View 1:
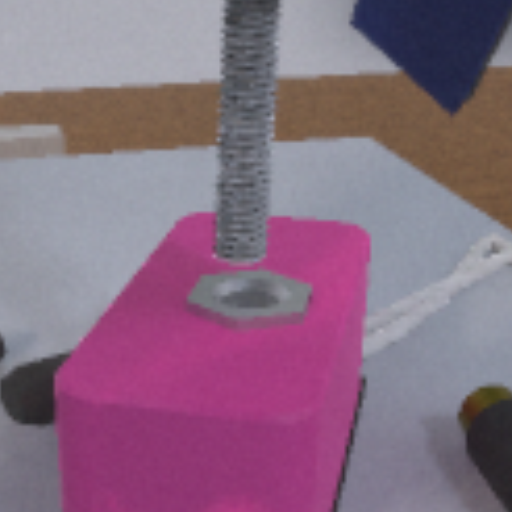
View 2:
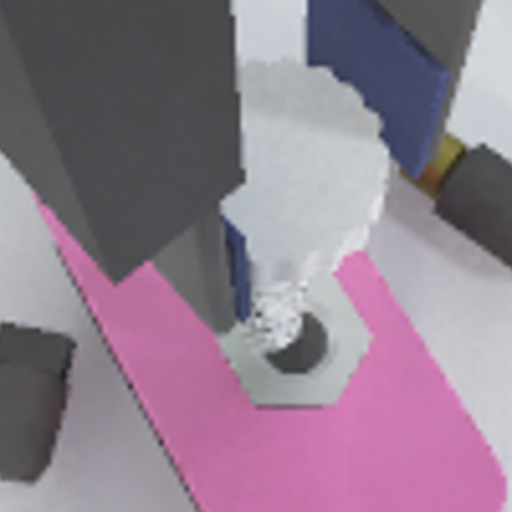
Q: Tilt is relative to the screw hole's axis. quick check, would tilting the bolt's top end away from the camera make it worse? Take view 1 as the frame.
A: no

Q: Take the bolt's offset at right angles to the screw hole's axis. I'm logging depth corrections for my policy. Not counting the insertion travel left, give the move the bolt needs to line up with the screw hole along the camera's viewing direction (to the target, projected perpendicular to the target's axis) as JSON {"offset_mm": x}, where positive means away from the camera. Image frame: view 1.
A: {"offset_mm": -3.7}

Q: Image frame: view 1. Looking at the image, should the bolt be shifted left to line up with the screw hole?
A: No
